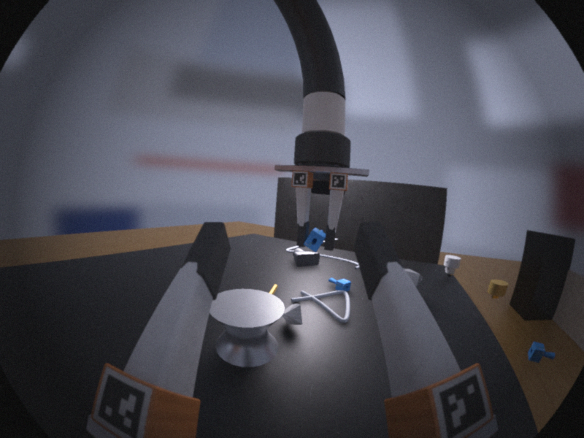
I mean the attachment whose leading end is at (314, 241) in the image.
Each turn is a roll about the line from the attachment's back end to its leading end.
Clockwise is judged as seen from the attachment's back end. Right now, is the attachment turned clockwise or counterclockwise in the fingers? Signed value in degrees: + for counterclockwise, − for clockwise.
26

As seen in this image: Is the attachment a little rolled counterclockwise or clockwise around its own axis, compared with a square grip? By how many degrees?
Clockwise, 26°

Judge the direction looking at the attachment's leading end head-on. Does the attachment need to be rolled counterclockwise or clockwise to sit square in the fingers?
Counterclockwise
